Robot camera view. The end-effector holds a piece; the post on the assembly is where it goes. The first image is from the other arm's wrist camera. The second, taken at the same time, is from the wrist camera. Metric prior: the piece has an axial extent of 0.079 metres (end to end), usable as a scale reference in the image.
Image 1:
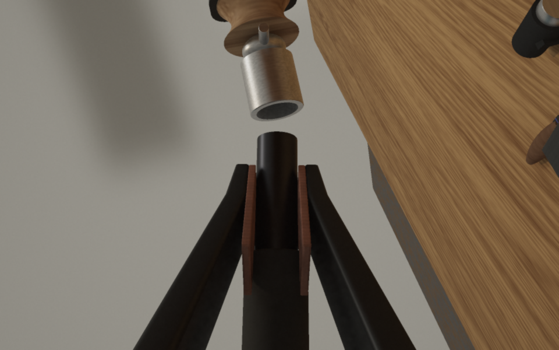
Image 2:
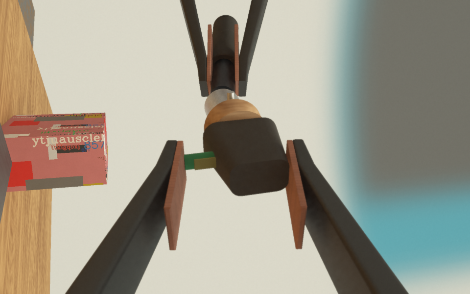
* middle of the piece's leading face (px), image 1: [277, 111]
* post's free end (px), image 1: [277, 139]
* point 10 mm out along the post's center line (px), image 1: [277, 114]
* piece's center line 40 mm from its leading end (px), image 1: [256, 13]
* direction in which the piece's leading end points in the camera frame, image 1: [0.20, 0.95, -0.22]
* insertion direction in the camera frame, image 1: [0.00, 0.94, -0.34]
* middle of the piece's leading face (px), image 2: [222, 105]
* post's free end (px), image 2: [222, 97]
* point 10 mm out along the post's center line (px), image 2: [222, 105]
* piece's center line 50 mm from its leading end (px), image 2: [243, 145]
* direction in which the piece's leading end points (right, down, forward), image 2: [-0.22, -0.43, 0.87]
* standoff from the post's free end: 1.12 cm
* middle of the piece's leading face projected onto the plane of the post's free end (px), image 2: [222, 96]
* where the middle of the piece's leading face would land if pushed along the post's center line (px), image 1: [277, 139]
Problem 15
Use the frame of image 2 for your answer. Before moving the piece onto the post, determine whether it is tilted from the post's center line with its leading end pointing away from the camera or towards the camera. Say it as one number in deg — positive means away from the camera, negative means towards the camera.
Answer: 8
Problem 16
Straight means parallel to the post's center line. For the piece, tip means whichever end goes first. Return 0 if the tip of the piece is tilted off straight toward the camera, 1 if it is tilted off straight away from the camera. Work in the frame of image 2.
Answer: 1
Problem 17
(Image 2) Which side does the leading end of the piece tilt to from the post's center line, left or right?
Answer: left
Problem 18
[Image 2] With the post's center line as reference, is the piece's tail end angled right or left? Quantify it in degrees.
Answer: right, 12°
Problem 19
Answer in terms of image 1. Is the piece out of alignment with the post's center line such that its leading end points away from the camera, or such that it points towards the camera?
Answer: away
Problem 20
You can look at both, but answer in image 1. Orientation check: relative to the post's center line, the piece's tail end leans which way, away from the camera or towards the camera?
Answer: towards
